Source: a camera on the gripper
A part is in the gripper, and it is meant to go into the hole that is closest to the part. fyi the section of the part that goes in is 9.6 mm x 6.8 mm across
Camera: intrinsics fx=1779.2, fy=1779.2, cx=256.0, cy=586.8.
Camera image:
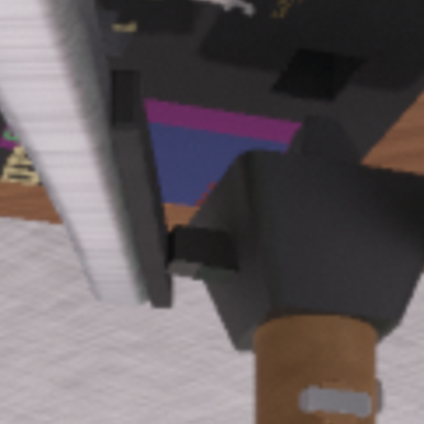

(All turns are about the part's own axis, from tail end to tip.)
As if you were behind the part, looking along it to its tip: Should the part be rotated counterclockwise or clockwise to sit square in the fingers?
Counterclockwise
